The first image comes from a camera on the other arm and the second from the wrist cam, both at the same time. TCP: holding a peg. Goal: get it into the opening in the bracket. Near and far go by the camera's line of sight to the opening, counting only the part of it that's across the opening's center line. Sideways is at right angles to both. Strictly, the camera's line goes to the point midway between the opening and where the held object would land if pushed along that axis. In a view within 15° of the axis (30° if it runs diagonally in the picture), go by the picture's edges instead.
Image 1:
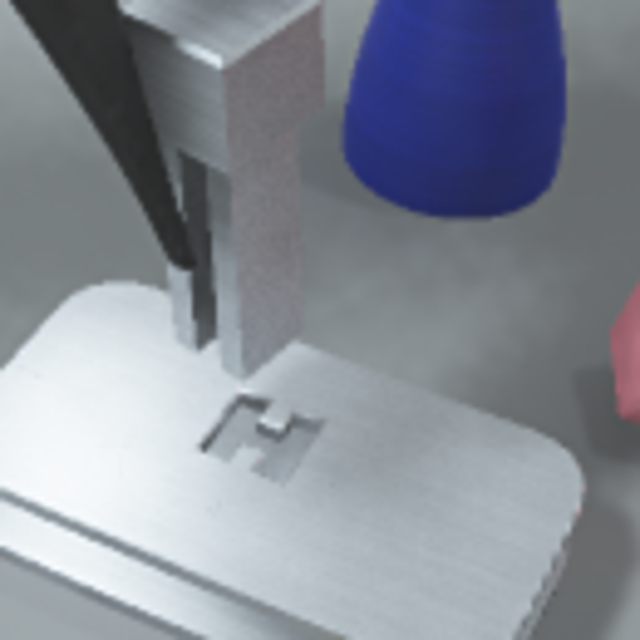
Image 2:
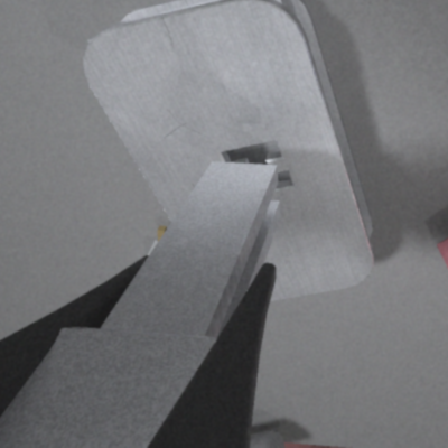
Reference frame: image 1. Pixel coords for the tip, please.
(239, 336)
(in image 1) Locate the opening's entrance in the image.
(261, 434)
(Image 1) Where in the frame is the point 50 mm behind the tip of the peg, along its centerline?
(223, 101)
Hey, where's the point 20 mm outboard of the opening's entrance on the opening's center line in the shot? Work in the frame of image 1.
(267, 352)
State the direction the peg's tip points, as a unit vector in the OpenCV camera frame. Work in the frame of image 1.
[0.08, 0.77, 0.64]
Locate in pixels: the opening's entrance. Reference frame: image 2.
(257, 170)
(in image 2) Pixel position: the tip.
(247, 190)
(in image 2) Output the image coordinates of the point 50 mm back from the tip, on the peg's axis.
(146, 396)
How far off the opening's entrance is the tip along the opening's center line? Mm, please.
17.7 mm
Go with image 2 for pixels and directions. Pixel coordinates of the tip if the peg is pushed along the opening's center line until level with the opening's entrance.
(260, 149)
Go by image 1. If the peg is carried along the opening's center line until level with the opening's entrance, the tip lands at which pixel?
(235, 409)
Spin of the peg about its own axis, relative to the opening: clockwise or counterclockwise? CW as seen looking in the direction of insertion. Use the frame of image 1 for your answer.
Clockwise
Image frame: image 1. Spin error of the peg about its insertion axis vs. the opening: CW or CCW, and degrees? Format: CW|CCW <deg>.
CW 15
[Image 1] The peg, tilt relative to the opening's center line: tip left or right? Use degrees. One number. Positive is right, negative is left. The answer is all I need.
+5
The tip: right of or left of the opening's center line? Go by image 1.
Left
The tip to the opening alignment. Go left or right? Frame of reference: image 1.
Right
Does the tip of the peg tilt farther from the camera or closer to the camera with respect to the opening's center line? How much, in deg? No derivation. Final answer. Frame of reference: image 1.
Farther, 2°
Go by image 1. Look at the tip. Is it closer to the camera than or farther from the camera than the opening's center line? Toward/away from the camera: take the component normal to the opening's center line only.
Farther
